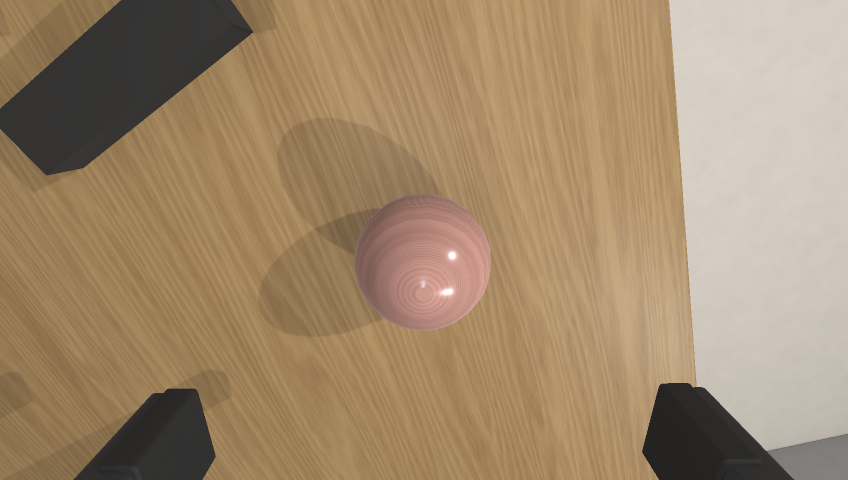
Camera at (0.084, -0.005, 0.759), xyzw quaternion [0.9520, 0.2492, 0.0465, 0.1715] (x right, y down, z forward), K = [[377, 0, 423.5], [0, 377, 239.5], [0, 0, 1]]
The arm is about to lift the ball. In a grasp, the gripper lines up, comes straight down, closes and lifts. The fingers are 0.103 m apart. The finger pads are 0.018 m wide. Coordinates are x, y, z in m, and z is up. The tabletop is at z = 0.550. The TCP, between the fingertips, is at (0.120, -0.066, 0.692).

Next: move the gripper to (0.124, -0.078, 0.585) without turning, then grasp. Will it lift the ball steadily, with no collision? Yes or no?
Yes

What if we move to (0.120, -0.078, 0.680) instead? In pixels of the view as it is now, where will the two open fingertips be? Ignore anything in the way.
(216, 420) and (594, 416)

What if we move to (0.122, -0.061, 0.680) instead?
(244, 376) and (643, 372)

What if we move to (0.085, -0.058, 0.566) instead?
(274, 194) and (471, 192)

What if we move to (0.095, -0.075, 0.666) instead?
(161, 342) and (513, 338)
